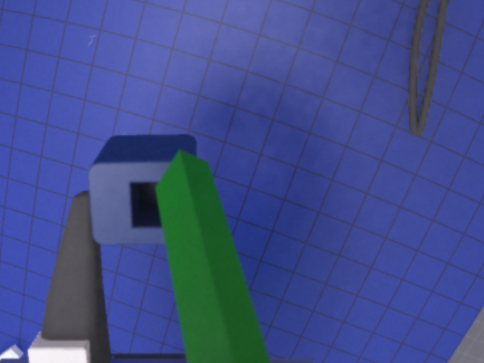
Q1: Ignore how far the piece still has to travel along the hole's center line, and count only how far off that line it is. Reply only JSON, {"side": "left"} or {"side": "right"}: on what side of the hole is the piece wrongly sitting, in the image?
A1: {"side": "right"}

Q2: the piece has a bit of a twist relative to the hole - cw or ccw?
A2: cw

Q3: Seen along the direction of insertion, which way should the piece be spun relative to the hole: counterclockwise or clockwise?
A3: It should be spun counterclockwise.

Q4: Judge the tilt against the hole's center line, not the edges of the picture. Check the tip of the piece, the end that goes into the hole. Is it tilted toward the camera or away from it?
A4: Toward the camera

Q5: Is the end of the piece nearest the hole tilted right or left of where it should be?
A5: left

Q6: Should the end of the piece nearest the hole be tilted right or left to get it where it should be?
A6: right

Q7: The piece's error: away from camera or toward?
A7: Toward the camera.

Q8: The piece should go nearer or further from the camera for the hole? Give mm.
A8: Further, 12 mm.

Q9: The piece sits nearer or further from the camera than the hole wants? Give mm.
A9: Nearer, 12 mm.
